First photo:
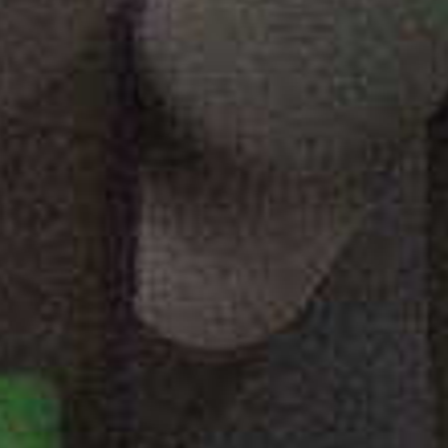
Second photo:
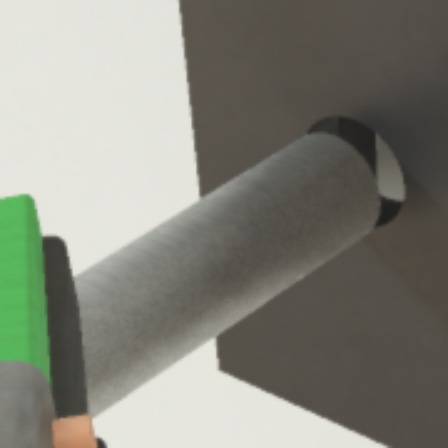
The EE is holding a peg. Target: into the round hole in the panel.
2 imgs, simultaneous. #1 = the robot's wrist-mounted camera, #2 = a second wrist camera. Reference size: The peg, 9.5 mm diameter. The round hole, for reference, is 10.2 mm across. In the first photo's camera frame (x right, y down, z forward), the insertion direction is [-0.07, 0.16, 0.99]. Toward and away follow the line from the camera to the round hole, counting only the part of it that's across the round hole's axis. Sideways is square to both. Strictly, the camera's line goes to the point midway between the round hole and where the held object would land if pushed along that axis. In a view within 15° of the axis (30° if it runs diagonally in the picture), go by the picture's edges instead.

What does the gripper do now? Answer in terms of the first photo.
Tilt the peg's tail end 4 deg to the left, pivoting on its tip. Then push it straight in.
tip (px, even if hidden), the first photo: (216, 244)
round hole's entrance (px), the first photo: (217, 250)
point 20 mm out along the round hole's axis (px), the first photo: (208, 185)
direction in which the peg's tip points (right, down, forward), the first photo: [-0.14, 0.15, 0.98]
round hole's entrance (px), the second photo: (352, 172)
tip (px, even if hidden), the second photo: (336, 184)
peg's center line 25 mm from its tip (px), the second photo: (126, 319)
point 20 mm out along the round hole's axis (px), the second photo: (191, 292)
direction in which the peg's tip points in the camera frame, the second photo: [0.73, -0.46, 0.50]
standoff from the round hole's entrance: 2.1 mm
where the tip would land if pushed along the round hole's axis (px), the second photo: (352, 172)
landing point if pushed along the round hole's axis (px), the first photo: (217, 250)
